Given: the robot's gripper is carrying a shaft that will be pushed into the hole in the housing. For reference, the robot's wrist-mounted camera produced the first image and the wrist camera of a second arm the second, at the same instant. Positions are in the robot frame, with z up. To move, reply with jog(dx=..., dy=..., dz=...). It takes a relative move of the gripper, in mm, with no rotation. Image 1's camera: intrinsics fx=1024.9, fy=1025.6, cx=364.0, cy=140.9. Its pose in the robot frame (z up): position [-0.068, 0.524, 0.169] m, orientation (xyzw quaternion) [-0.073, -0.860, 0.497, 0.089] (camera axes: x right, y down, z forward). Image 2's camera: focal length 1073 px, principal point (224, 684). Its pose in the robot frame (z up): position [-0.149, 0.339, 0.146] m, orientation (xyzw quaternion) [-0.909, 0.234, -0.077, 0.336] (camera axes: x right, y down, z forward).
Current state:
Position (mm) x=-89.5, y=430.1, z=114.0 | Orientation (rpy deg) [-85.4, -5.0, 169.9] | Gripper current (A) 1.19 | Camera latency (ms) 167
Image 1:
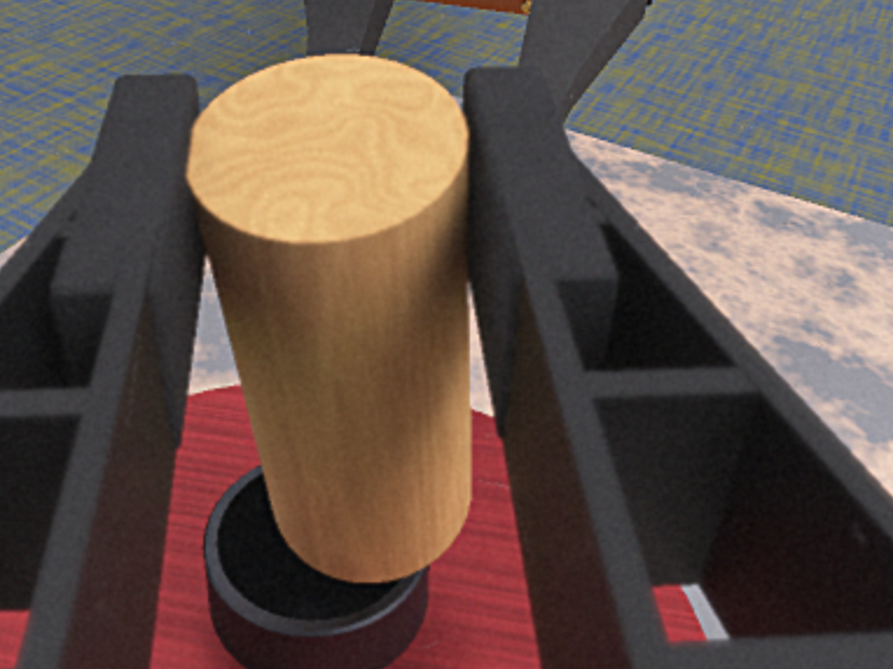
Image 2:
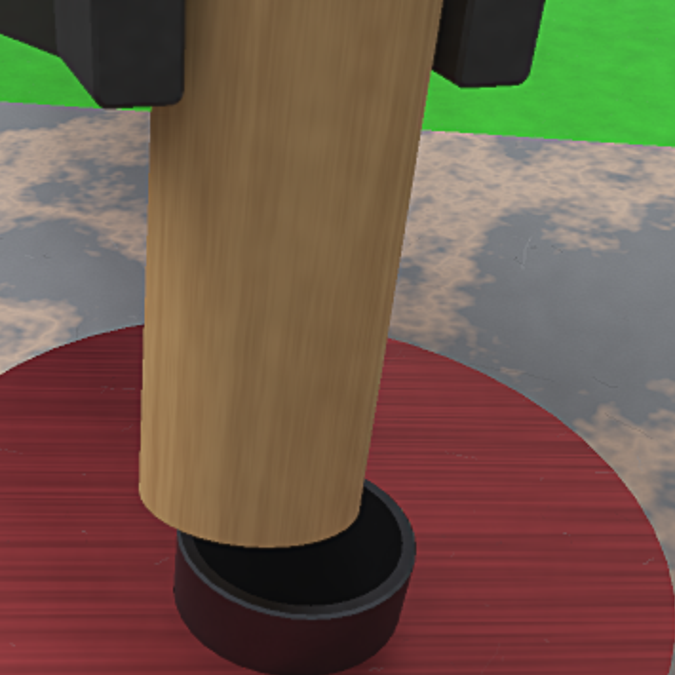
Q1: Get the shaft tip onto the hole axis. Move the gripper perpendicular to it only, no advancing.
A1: jog(dx=7.6, dy=-0.7, dz=-0.6)
